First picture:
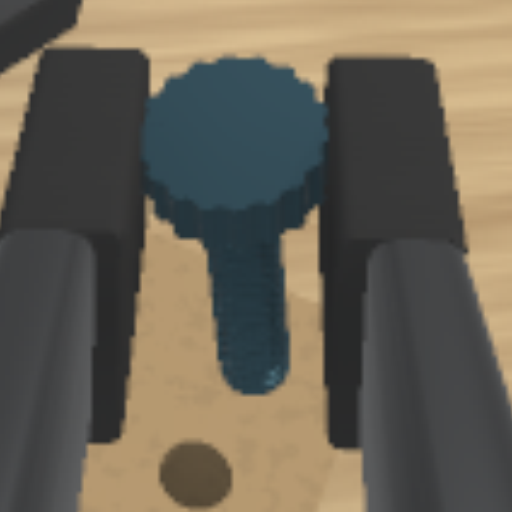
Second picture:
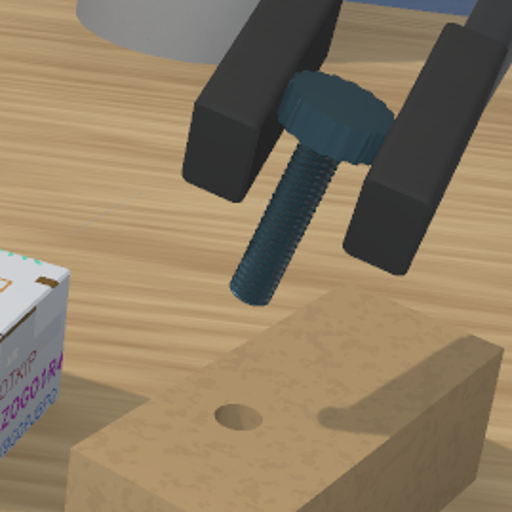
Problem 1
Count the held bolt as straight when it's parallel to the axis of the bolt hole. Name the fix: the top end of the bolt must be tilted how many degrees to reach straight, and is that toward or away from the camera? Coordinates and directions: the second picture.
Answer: 3 degrees away from the camera

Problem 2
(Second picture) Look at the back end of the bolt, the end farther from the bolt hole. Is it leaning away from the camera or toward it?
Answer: Toward it

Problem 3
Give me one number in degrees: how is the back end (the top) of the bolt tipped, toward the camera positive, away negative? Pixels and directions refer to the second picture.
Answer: +3°

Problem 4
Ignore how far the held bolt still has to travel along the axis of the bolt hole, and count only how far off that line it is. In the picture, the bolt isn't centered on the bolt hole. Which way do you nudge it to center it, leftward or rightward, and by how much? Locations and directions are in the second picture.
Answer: Rightward, 0.9 mm

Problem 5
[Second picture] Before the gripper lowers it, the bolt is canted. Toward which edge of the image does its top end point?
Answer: Right

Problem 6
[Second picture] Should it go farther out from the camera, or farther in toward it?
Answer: Farther in toward the camera, 1.1 mm.

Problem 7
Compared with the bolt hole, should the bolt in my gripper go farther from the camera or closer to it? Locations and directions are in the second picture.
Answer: It should go closer to the camera.
